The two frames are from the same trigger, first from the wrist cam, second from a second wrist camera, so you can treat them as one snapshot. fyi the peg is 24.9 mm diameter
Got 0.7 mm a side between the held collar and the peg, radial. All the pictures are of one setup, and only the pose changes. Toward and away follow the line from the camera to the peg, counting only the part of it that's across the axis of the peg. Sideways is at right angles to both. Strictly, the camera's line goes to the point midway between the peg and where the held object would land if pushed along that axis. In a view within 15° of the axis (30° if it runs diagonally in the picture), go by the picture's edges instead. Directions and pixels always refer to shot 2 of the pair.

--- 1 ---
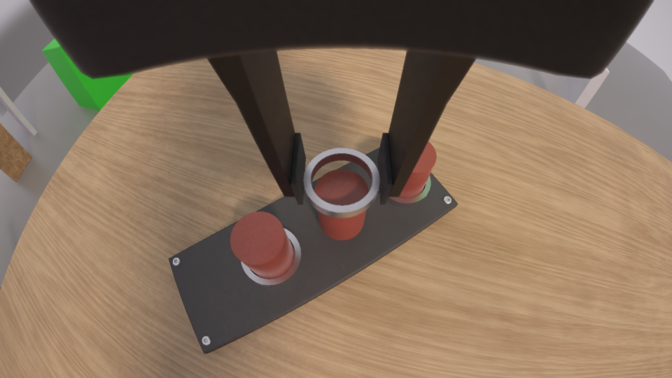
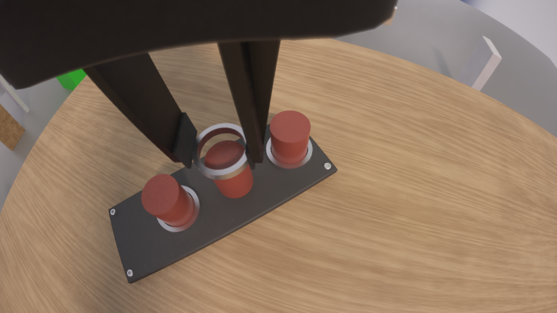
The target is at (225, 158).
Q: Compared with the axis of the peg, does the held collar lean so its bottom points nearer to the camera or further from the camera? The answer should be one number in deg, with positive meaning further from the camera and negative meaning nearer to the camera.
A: 0
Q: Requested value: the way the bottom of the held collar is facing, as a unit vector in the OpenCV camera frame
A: [0.00, 0.51, 0.86]
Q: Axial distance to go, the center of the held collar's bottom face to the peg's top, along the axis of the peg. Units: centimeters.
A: 0.60 cm

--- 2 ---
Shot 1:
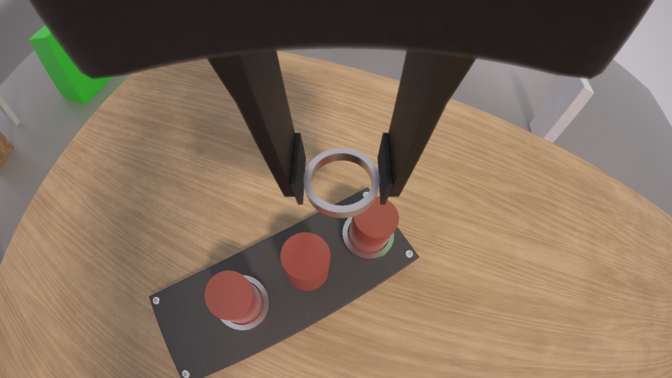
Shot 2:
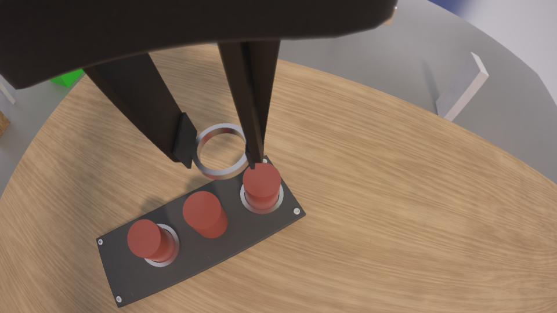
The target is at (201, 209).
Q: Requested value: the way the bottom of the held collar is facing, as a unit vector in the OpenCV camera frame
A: [0.00, 0.51, 0.86]
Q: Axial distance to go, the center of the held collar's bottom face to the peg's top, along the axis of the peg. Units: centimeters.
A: 2.95 cm

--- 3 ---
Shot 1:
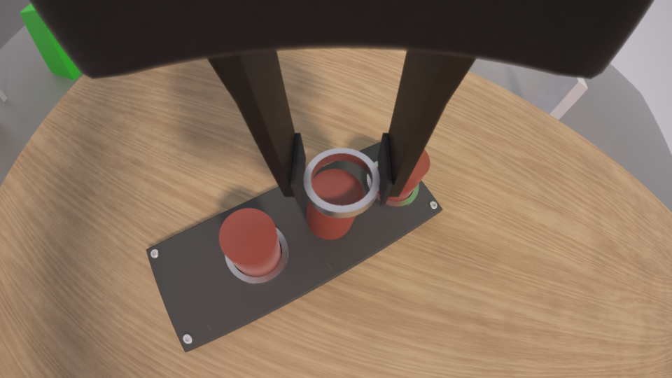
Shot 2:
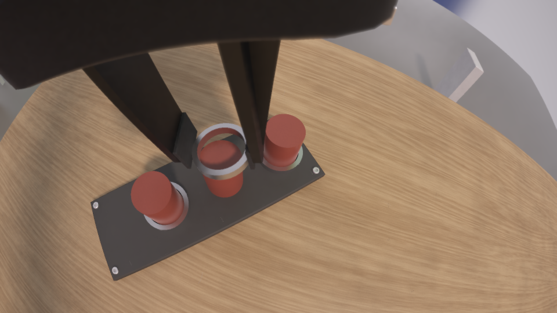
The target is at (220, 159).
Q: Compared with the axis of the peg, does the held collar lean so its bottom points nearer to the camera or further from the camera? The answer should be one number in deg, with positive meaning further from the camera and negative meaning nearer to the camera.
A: -5
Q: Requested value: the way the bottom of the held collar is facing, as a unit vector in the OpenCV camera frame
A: [0.00, 0.51, 0.86]
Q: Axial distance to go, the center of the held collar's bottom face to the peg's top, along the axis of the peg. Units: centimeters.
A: 0.42 cm
